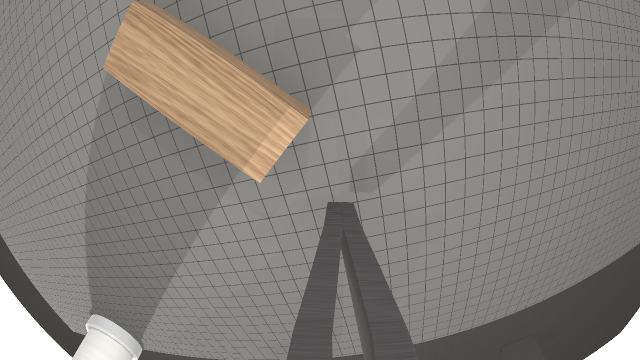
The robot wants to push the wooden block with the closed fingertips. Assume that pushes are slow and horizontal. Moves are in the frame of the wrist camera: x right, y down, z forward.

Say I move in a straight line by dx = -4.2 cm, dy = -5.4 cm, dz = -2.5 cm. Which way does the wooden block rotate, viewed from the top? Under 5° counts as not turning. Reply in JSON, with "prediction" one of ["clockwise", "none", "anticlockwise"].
{"prediction": "anticlockwise"}
